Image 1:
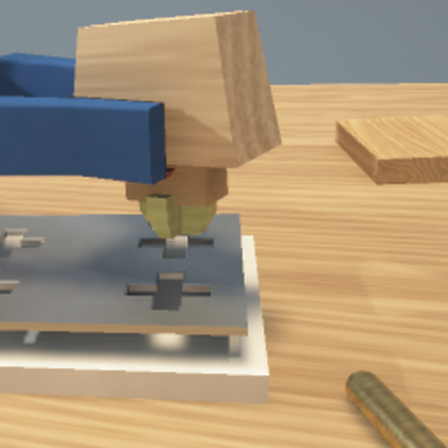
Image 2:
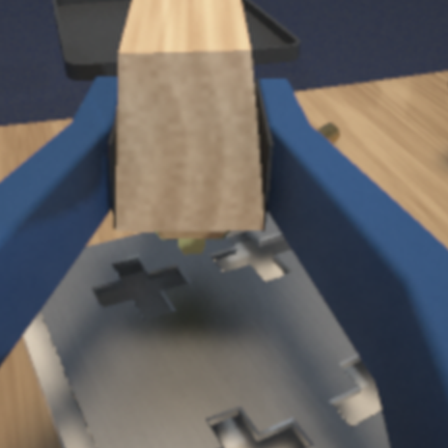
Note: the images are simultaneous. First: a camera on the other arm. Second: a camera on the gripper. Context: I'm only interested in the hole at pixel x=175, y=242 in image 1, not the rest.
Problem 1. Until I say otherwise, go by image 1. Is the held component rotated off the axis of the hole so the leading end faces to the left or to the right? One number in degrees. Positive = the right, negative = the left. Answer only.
2
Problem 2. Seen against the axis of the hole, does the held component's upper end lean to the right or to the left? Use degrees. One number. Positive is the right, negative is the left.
-2
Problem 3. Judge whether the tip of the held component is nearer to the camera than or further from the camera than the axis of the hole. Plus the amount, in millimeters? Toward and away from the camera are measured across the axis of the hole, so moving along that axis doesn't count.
17 mm nearer
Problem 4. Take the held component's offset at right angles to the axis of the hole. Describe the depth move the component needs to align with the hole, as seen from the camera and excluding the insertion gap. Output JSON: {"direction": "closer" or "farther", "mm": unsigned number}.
{"direction": "farther", "mm": 17}
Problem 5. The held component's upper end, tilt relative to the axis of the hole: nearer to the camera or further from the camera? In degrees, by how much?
4 degrees further
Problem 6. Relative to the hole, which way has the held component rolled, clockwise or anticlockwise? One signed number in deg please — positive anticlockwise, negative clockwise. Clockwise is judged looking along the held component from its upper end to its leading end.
-26
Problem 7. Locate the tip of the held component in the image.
[178, 230]
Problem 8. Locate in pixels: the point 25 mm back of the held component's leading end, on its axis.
[173, 155]
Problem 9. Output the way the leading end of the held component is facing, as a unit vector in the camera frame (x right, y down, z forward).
[0.10, 0.96, 0.28]
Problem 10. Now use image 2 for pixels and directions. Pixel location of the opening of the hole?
[141, 285]
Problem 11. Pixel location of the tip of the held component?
[193, 234]
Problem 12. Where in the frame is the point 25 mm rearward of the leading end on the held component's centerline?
[191, 161]
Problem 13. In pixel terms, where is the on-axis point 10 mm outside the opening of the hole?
[140, 258]
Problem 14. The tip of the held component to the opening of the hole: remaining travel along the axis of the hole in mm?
11 mm
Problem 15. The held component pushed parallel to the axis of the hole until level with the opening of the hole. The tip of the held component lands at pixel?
[192, 264]
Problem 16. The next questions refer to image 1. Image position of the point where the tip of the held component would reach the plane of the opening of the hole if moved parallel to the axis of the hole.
[179, 262]
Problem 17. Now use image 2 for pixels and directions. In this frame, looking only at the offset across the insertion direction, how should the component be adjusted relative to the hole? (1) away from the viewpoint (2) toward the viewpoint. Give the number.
2
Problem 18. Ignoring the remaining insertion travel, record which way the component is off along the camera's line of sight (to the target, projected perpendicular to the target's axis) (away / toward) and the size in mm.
Away, 9 mm
